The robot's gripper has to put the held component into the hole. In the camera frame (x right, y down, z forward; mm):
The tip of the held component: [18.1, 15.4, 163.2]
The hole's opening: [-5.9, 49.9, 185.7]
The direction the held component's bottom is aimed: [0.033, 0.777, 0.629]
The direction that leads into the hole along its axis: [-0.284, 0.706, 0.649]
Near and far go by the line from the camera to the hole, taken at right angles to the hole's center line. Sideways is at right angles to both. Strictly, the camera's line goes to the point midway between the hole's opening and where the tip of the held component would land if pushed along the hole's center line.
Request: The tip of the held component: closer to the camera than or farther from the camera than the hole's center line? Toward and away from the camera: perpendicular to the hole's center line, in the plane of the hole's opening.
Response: Farther
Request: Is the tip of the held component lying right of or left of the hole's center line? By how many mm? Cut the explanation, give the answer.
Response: 8 mm right
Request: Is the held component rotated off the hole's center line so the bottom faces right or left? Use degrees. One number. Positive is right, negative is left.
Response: 18
